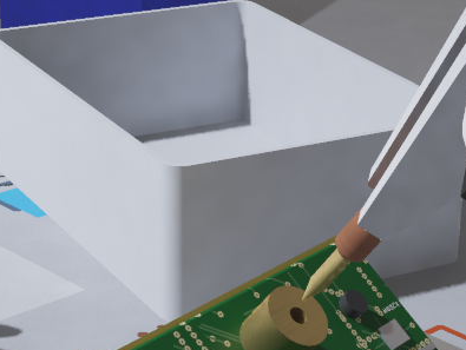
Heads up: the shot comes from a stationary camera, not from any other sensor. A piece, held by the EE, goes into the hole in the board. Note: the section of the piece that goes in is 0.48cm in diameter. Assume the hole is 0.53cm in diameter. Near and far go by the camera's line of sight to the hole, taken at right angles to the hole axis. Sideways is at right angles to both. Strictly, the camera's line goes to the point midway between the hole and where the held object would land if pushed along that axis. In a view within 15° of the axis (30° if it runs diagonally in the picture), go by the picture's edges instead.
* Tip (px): [303, 300]
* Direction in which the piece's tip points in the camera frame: [-0.52, 0.59, 0.62]
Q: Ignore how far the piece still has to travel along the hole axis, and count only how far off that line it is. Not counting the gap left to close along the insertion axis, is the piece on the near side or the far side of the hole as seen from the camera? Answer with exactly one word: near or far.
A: near
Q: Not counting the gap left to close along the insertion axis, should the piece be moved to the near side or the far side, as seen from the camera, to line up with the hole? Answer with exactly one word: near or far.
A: far
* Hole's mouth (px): [298, 315]
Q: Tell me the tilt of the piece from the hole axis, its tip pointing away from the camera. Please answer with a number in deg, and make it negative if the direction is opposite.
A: -5
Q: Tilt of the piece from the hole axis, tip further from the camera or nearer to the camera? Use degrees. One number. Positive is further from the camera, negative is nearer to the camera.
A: -5
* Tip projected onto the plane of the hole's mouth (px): [284, 318]
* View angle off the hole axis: 48°
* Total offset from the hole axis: 5 mm
